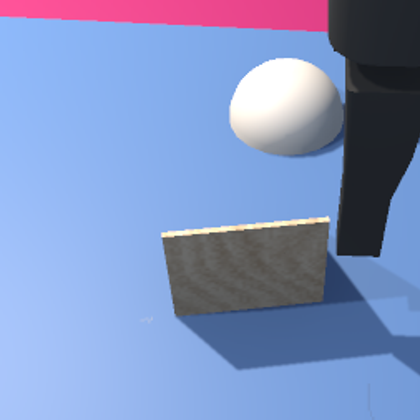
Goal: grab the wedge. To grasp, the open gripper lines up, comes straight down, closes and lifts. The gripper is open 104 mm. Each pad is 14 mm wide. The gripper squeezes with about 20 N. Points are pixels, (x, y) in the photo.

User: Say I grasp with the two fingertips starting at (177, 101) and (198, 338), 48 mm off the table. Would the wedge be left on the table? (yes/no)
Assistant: yes
